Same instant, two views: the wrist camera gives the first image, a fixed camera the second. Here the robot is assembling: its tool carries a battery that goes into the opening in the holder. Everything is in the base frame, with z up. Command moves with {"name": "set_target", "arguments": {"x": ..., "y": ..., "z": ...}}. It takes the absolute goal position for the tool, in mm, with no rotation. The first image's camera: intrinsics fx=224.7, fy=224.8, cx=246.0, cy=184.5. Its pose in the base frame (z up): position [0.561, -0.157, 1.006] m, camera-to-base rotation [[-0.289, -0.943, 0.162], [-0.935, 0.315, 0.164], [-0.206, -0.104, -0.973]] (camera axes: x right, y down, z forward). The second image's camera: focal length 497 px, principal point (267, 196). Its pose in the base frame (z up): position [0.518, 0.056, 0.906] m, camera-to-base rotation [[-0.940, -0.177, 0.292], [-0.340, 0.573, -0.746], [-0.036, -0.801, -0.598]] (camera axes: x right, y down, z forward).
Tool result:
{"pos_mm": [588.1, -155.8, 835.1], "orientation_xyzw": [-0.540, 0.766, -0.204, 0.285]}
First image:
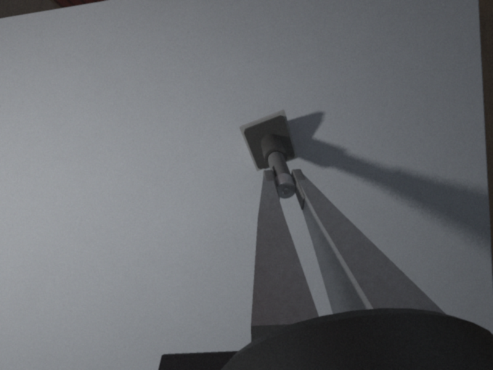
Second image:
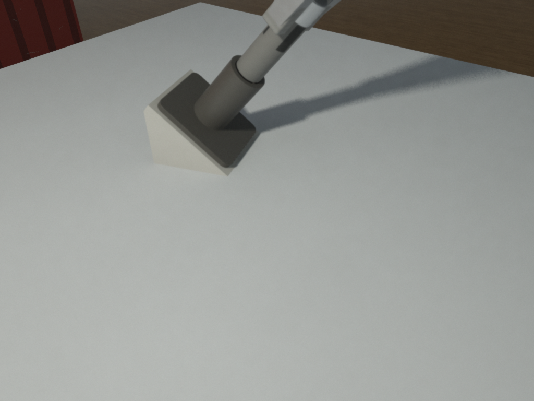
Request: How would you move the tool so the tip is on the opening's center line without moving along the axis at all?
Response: {"name": "set_target", "arguments": {"x": 588.1, "y": -155.7, "z": 835.1}}

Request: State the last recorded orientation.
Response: [-0.540, 0.766, -0.204, 0.285]
